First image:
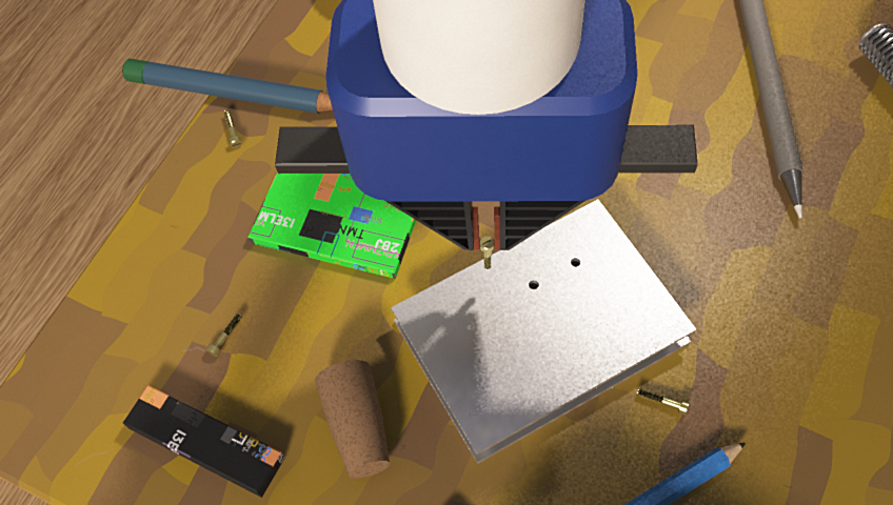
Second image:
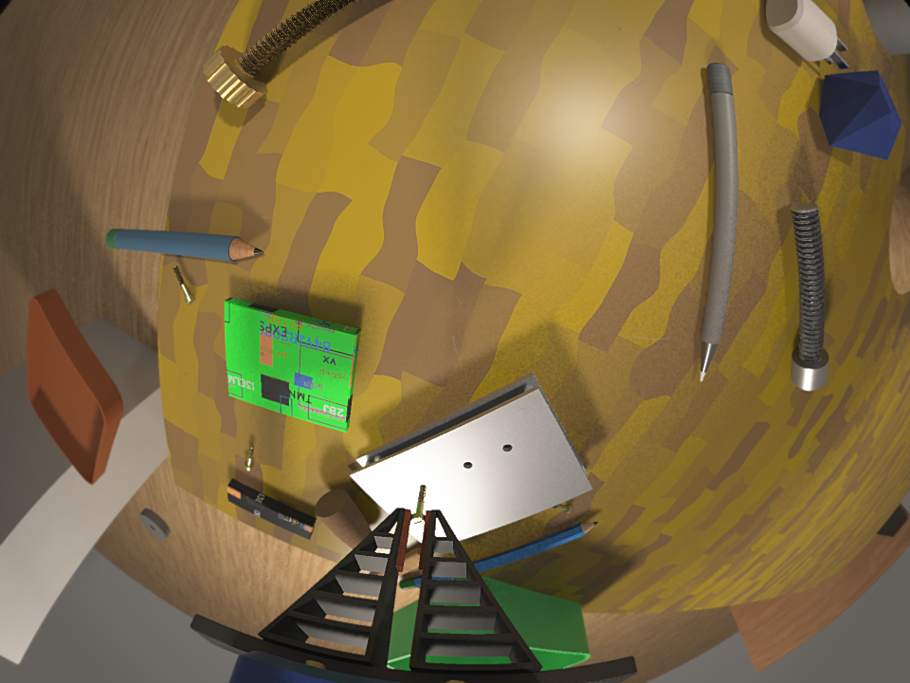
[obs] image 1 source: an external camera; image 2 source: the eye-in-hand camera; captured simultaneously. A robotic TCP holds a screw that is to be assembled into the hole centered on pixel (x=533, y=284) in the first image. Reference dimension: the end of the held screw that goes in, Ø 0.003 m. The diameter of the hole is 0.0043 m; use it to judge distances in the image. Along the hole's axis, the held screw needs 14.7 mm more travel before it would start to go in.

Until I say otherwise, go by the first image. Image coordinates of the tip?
(487, 266)
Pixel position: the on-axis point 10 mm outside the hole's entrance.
(534, 273)
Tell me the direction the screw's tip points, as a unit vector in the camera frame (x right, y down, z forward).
[0.05, 0.47, 0.88]
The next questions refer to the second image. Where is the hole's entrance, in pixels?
(467, 465)
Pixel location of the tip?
(423, 486)
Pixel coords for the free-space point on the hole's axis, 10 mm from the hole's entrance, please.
(467, 480)
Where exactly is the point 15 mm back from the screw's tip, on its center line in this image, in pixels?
(419, 513)
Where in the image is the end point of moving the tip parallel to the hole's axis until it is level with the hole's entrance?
(427, 463)
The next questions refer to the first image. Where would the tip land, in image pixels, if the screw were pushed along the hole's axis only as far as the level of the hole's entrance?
(488, 282)
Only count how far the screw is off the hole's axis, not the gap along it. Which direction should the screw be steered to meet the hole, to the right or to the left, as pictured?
It should be steered to the right.
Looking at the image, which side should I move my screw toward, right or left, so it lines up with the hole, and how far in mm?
Right, 18.3 mm
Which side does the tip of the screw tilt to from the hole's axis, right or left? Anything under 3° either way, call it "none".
none
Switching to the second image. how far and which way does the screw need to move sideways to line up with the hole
18.3 mm right
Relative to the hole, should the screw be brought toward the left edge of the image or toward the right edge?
It should be brought toward the right edge.
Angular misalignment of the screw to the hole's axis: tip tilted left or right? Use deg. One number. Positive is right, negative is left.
0
